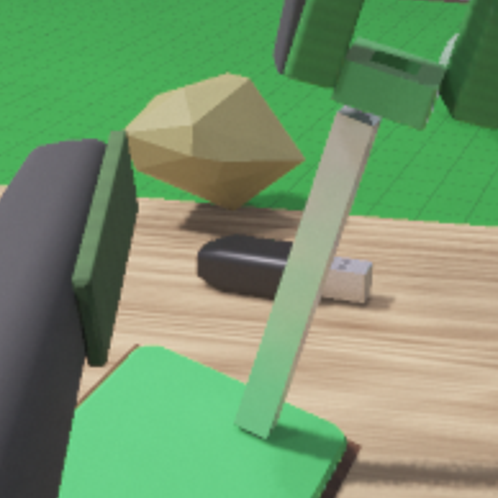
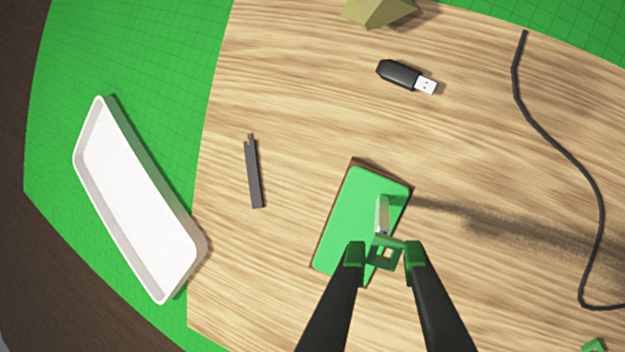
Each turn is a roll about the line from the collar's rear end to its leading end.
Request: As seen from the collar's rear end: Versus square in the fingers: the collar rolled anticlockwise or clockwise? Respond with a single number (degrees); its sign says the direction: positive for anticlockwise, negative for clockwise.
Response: -19
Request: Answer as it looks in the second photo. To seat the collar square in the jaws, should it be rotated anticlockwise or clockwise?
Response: Anticlockwise
